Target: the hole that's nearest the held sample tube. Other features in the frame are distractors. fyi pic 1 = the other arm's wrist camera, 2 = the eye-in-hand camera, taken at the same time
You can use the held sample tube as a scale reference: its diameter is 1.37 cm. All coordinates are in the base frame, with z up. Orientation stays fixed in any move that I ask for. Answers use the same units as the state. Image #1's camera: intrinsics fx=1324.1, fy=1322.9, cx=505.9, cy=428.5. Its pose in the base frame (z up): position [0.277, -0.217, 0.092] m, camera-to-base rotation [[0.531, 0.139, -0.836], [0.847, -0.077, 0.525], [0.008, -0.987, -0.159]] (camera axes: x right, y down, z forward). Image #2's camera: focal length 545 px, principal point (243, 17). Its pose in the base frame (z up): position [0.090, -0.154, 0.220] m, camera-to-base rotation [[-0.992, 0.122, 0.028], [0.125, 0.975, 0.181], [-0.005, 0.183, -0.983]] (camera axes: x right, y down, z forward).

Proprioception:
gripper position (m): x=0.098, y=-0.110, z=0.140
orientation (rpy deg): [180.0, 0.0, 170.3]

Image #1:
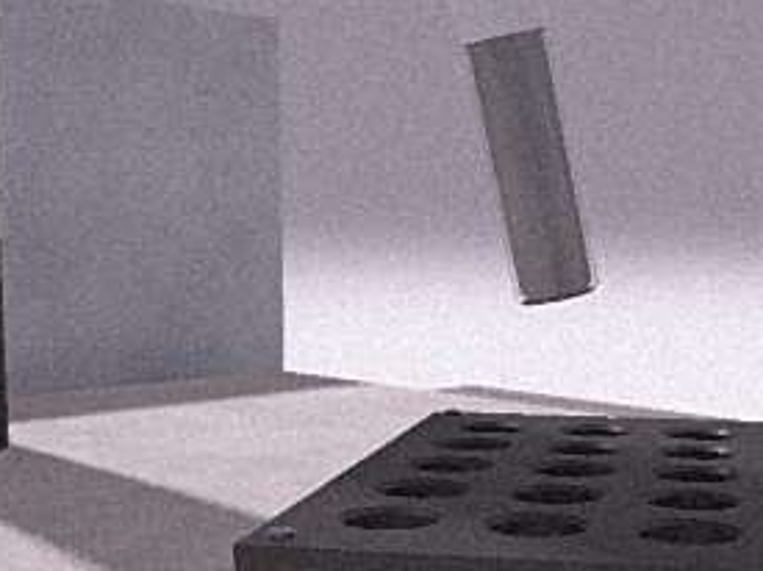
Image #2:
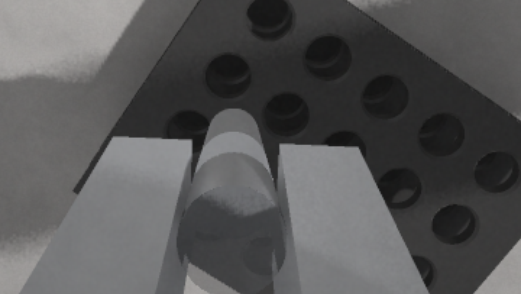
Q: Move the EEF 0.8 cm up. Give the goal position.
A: x=0.098, y=-0.110, z=0.148
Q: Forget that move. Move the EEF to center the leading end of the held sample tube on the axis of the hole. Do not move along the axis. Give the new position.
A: x=0.100, y=-0.115, z=0.140
